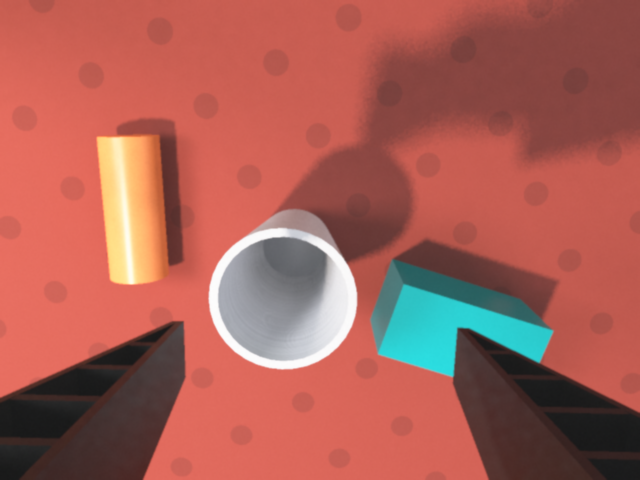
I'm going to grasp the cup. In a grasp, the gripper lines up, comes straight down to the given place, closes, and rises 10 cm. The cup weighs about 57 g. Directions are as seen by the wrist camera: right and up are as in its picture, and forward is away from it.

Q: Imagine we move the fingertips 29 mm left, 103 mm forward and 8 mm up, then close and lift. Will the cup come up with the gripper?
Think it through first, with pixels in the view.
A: Open fingertips: (175, 290) and (342, 294)
Their height above the table: 78 mm
Way in: a finger hits the cup at (353, 302).
Answer: No.

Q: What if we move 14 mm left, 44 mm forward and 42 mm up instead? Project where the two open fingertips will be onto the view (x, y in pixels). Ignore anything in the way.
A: (175, 213) and (389, 218)

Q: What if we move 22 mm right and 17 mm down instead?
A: (257, 407) and (527, 414)

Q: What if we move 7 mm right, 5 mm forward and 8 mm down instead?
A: (211, 370) and (473, 377)

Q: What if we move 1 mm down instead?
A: (184, 352) and (454, 358)
